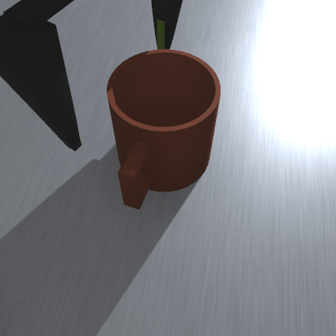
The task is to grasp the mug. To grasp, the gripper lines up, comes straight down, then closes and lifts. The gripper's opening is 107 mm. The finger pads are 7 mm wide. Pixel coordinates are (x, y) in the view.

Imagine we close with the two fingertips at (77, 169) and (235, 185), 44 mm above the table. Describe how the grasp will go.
It's held firmly, and lifts cleanly.
